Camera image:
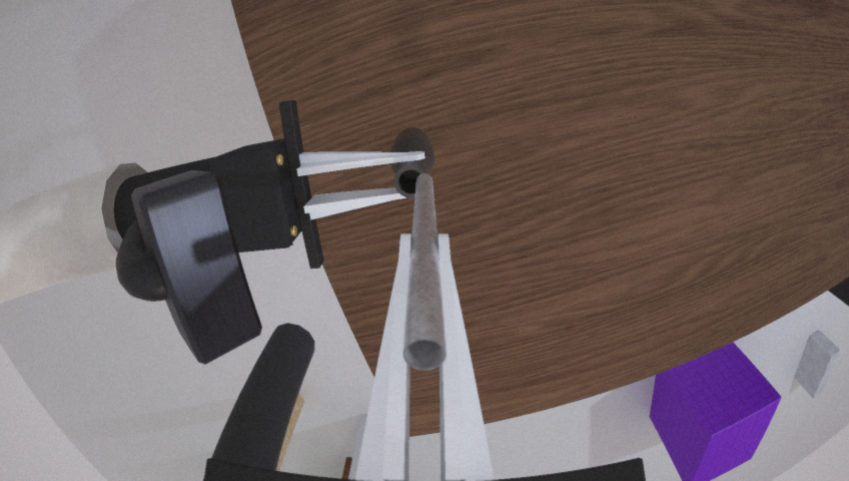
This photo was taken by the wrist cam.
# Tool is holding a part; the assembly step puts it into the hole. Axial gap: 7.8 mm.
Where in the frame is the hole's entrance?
(410, 181)
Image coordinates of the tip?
(424, 181)
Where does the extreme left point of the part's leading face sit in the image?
(416, 181)
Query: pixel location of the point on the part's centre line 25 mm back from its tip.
(424, 199)
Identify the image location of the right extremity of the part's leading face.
(432, 181)
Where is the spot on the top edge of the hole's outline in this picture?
(410, 169)
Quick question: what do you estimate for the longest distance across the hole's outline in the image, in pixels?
25 px
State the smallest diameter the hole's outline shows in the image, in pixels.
24 px
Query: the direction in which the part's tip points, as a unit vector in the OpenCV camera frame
[0.00, -0.40, 0.92]
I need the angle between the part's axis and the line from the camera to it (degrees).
14 deg
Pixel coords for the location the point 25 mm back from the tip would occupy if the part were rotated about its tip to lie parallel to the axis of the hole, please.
(426, 197)
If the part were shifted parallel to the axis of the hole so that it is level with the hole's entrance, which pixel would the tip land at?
(424, 177)
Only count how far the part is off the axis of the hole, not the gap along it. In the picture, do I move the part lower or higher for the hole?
Move it lower in the picture.
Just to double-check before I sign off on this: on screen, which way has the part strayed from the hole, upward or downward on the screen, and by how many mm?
Upward, 2.0 mm
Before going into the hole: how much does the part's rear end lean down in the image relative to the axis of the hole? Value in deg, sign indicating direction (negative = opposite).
1
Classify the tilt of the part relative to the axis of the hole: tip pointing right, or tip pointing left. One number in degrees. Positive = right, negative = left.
1
